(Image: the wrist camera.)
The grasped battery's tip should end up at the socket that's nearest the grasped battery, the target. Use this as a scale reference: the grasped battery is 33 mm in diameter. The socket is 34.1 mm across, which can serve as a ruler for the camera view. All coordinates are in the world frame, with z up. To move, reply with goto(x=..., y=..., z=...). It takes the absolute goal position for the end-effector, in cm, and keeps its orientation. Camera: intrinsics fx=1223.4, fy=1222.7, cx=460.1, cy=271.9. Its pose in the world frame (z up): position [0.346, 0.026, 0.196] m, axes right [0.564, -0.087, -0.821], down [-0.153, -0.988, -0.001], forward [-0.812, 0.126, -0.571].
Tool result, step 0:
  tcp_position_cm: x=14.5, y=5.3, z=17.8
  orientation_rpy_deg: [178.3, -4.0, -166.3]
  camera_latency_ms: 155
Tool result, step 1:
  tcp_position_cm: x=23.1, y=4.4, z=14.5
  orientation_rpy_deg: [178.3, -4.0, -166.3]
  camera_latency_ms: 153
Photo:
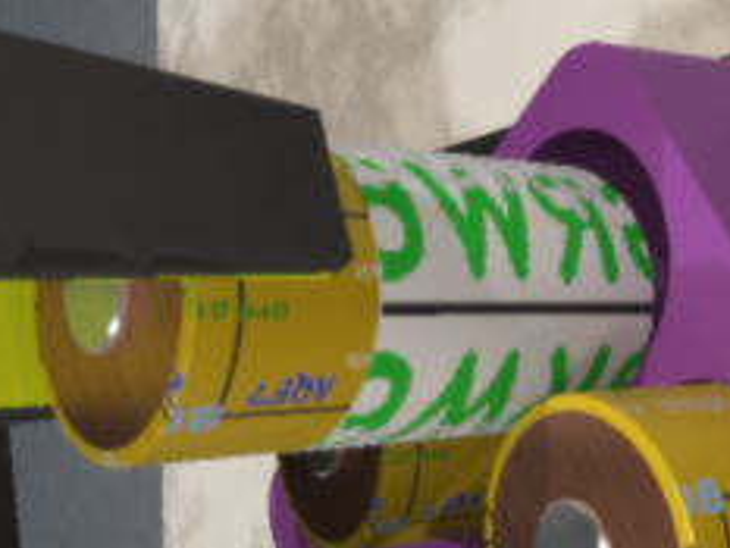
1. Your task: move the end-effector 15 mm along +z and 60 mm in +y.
goto(x=23.1, y=10.4, z=16.0)

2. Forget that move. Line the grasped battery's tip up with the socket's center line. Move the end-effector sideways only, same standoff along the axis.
goto(x=23.3, y=4.8, z=14.5)
